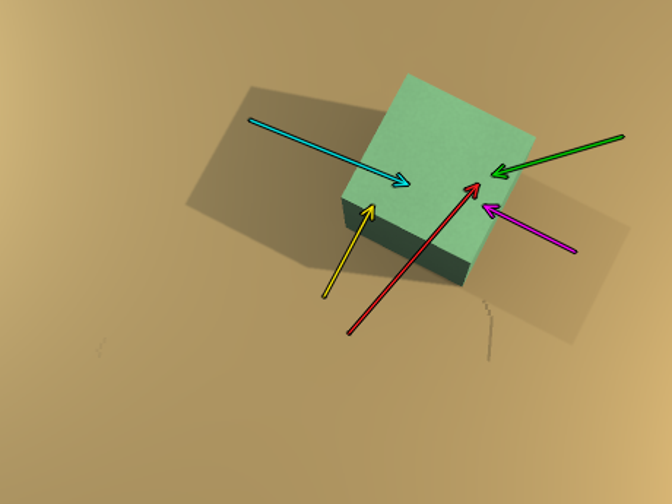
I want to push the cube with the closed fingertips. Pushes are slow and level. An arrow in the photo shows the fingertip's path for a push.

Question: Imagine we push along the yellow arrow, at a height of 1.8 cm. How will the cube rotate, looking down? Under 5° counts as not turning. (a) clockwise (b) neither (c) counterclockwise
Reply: a
